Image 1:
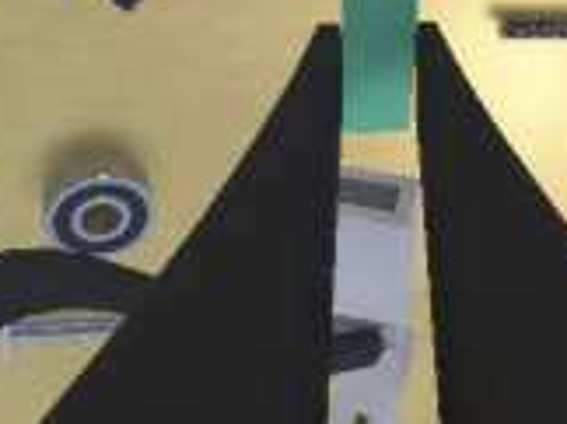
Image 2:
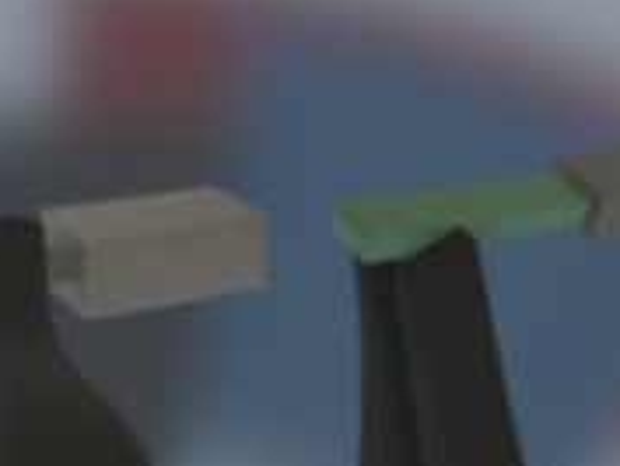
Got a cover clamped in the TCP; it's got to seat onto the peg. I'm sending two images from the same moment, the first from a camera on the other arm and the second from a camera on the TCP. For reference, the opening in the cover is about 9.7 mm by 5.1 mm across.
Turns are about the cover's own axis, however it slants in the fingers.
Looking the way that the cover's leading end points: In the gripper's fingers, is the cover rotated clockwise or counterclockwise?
counterclockwise
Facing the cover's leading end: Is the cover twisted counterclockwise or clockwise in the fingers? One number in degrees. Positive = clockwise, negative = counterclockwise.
17
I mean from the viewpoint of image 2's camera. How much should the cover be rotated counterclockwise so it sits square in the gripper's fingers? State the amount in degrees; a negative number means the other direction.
-17
